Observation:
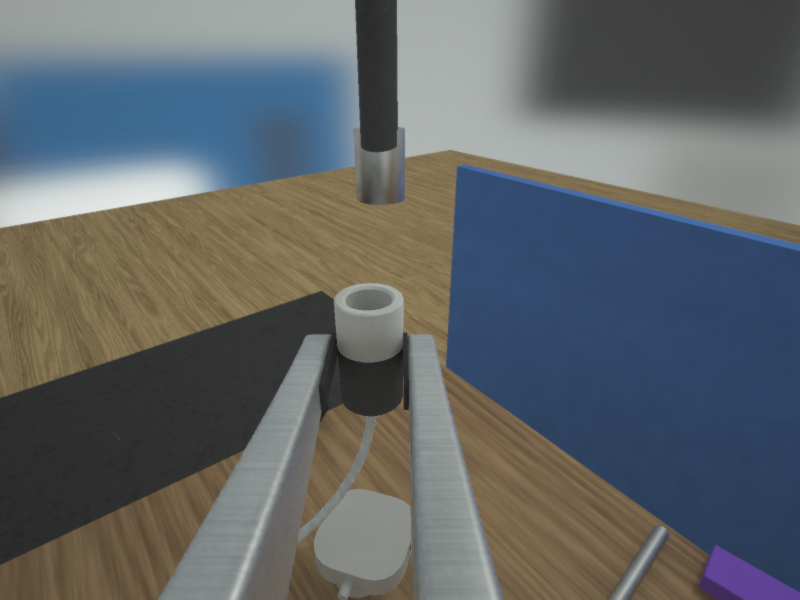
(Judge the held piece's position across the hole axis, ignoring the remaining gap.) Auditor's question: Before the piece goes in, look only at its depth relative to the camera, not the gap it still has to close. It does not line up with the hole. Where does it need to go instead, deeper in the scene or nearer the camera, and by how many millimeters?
Nearer the camera, 4 mm
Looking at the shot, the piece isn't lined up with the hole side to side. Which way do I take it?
Left
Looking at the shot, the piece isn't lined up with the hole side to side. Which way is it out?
Right
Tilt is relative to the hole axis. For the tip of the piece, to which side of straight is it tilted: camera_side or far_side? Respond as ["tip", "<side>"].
["tip", "camera_side"]
